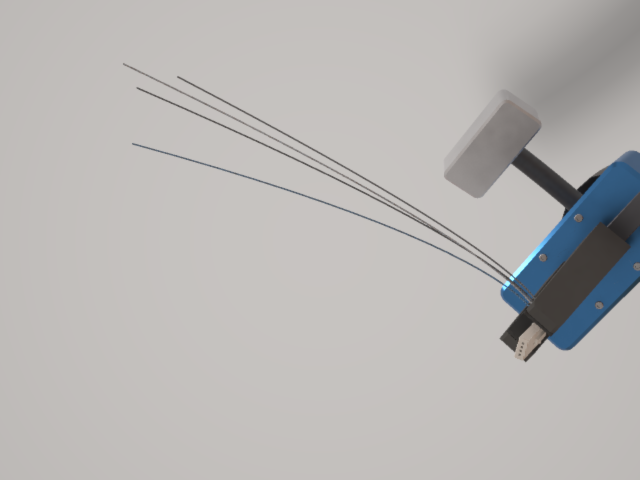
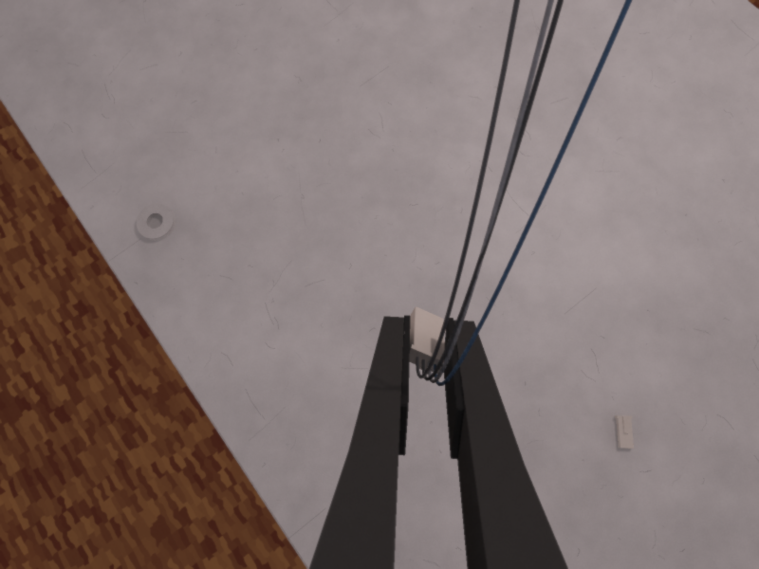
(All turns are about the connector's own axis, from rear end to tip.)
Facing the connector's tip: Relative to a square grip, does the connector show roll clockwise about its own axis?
No
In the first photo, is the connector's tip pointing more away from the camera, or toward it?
Toward
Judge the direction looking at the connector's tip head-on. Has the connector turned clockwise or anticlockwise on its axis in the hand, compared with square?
Anticlockwise
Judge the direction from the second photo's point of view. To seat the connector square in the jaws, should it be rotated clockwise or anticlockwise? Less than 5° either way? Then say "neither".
Anticlockwise
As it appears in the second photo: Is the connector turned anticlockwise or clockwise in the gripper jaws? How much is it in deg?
Clockwise, 23°
